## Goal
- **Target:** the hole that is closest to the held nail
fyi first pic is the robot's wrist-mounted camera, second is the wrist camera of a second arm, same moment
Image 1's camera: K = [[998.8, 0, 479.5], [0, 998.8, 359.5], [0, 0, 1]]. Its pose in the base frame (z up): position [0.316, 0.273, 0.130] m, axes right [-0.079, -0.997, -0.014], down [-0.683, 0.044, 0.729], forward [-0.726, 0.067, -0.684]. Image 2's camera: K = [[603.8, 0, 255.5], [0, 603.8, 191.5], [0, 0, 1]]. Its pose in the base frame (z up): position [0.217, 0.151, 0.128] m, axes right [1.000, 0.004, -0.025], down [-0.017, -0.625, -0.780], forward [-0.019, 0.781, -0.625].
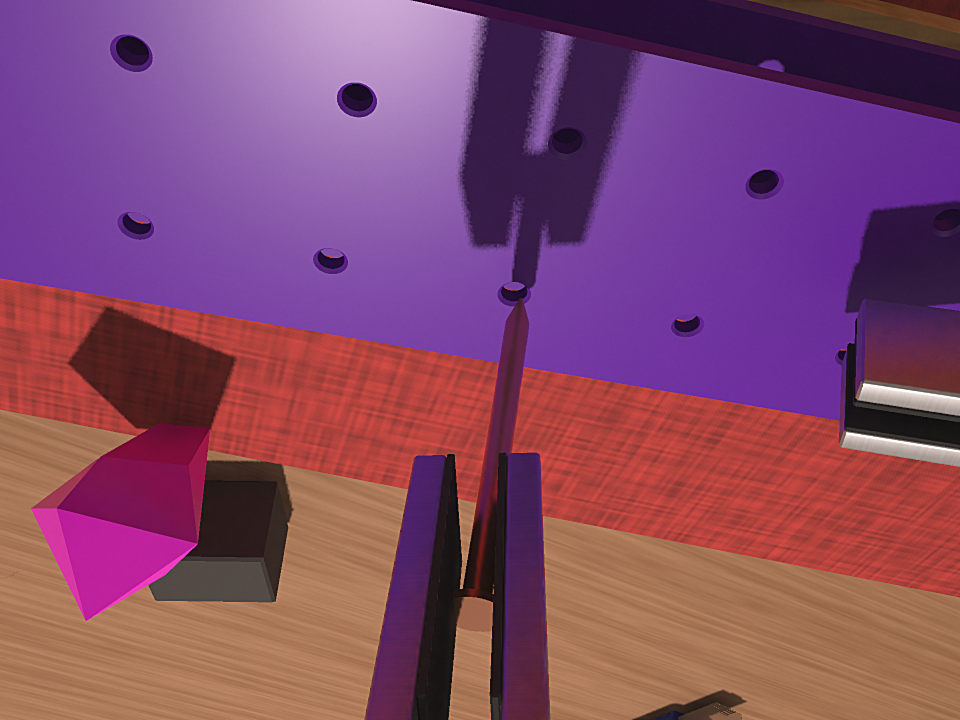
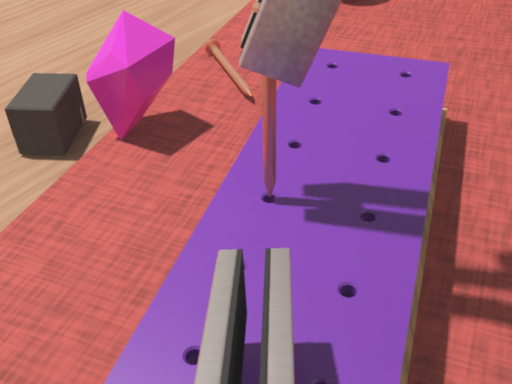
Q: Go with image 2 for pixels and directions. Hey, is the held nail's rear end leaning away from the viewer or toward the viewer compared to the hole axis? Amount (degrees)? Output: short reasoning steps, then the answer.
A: Tip at [269, 196]
30 mm back along its center line: [269, 91]
If it were straight, that would be at [268, 98]
The difference has a component of 7.2 px away from the viewer
At about 2.09 px/mm, that's 7.2 / 2.09 = 3.4 mm
Its rear end leans asin(3.4 / 30) = 7° that way, so its tip points toward the viewer
Answer: Away, 7 deg

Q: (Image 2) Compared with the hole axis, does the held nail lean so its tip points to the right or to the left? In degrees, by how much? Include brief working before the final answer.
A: Tip at [269, 196]
30 mm back along its center line: [269, 91]
If it were straight, that would be at [268, 98]
The difference has a component of 1.1 px to the right
At about 4.19 px/mm, that's 1.1 / 4.19 = 0.3 mm
Its rear end leans asin(0.3 / 30) = 1° that way, so its tip points to the left
Answer: Left, 1 deg

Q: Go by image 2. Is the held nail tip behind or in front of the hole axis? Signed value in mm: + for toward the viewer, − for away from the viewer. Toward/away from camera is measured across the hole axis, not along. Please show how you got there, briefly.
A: Image 2: tip at [269, 196], hole at [269, 197]
Image 1: tip at [521, 299], hole at [514, 294]
Let g be the gap along the axis, d the offset away from image 2's camera, and s the offset to the right in image 2
s ≈ 0.0 mm
In image 2 it looks 0.2 mm out along the axis: 0.77 g + 0.63 d = 0.2
In image 1 it looks 1.0 mm across the axis (right is positive): -1.0 d - 0.04 s = 1.0
Solving: g = 1.1 mm, d = -1.0 mm
Answer: 1.0
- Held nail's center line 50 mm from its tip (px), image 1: [474, 609]
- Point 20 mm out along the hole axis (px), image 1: [515, 399]
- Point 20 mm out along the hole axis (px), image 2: [268, 135]
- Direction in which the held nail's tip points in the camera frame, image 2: [0.02, 0.85, 0.53]
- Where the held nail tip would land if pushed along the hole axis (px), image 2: [269, 199]
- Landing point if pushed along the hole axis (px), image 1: [521, 293]

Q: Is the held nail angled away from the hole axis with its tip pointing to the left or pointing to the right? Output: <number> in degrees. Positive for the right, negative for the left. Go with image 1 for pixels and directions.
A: 7

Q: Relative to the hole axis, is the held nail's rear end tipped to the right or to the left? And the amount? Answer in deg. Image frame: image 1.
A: Left, 7 deg
